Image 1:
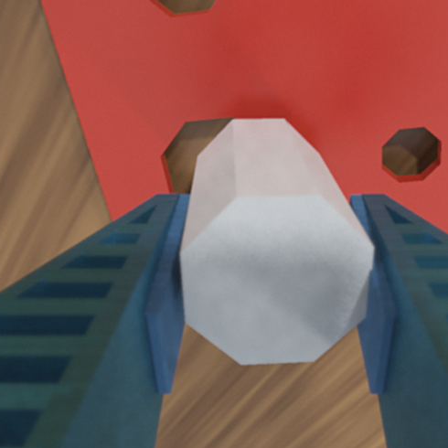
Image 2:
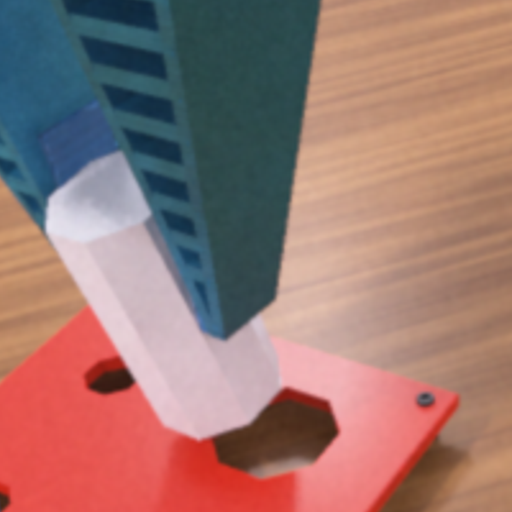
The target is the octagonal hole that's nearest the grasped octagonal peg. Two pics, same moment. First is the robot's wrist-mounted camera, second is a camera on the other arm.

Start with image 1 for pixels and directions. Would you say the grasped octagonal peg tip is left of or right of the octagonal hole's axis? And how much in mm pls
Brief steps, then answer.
Tip at (259, 179), octagonal hole at (219, 172)
Gap along the axis ≈ 9.5 mm
Pushed straight in, it lands at (262, 161)
Its miss has a component of 38.5 px right
Scale that way ≈ 4.12 px/mm
Offset = 38.5 / 4.12 = 9.3 mm
So: Right, 9.3 mm
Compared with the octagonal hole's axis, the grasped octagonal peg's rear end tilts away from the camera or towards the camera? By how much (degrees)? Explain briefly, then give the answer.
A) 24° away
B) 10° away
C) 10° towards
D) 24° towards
Tip at (259, 179)
50 mm back along its center line: (277, 283)
If it were straight, that would be at (232, 324)
The difference has a component of 46.8 px towards the camera
At about 5.3 px/mm, that's 46.8 / 5.3 = 8.8 mm
Its rear end leans asin(8.8 / 50) = 10° that way, so its tip points away from the camera
So: C
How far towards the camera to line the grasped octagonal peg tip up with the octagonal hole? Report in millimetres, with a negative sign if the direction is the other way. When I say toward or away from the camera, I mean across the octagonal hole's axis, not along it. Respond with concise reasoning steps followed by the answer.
Image 1: tip at (259, 179), octagonal hole at (219, 172)
Image 2: tip at (221, 389), octagonal hole at (274, 430)
Let g be the gap along the axis, d the offset away from image 1's camera, and s the offset to the right in image 1
s ≈ 9.3 mm
In image 1 it looks -1.5 mm out along the axis: 0.45 g + 0.89 d - 0.07 s = -1.5
In image 2 it looks 11.0 mm out along the axis: 0.75 g + 0.29 d + 0.59 s = 11.0
Solving: g = 9.6 mm, d = -5.8 mm
So: -5.8
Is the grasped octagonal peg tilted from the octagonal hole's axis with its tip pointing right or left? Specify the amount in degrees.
Left, 5°
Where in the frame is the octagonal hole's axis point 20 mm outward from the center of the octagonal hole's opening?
(206, 212)
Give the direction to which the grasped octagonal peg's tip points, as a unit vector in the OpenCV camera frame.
[-0.07, -0.41, 0.91]
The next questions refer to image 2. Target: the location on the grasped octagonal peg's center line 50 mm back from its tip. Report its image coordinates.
(116, 194)
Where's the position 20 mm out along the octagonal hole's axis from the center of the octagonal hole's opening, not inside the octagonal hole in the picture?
(259, 359)
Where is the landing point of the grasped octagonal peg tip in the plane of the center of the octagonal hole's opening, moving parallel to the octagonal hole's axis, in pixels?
(229, 422)
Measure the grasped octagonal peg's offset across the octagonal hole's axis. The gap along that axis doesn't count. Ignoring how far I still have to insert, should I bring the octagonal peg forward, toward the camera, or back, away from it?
I should bring it forward.
